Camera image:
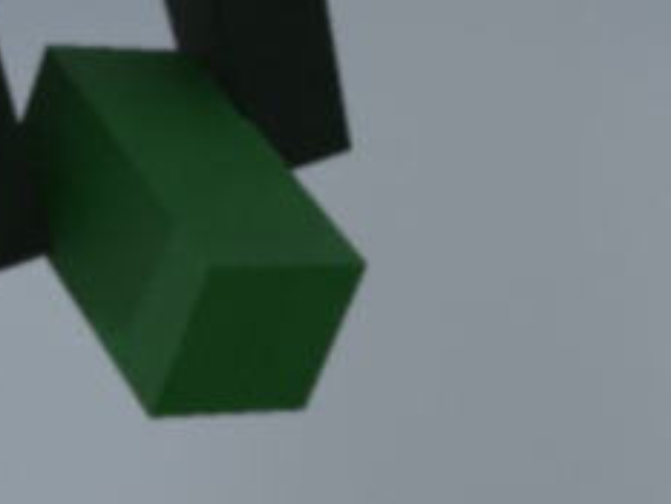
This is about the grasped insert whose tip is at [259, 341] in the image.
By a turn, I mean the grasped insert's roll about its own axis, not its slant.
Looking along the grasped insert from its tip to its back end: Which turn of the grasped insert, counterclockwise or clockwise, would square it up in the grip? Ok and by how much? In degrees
Counterclockwise, 24 degrees
